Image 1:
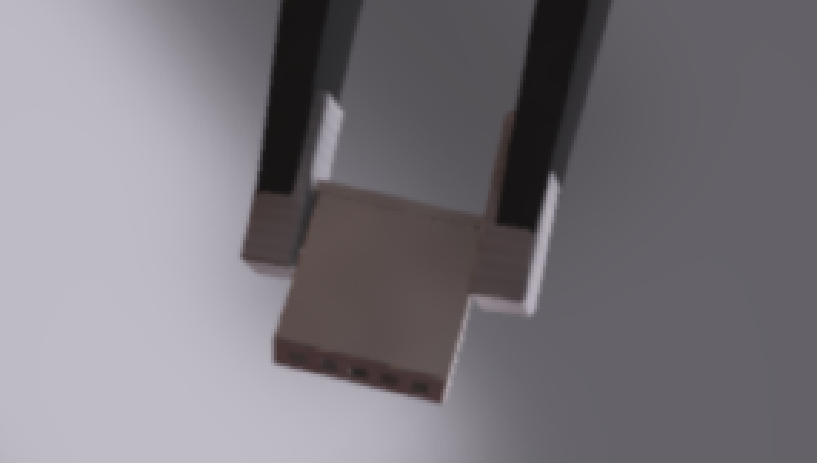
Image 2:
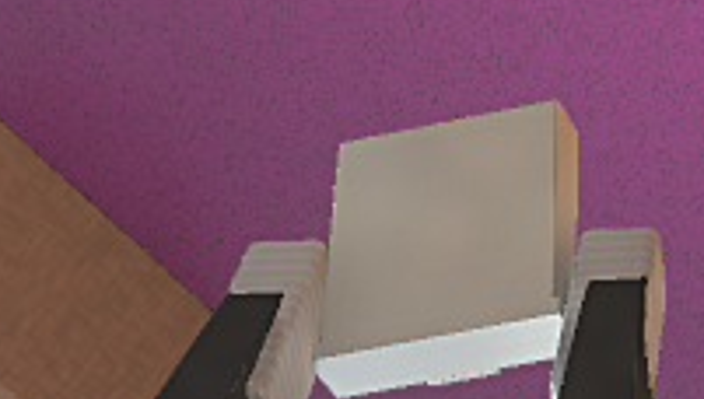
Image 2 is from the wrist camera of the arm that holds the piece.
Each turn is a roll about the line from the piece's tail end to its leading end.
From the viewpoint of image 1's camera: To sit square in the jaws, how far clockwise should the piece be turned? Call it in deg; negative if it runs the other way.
-12
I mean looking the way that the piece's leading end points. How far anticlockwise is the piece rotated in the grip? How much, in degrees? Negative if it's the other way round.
12
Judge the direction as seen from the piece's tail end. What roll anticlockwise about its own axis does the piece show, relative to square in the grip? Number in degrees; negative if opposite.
12
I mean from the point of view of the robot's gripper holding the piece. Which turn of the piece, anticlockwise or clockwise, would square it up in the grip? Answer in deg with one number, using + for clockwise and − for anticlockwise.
12
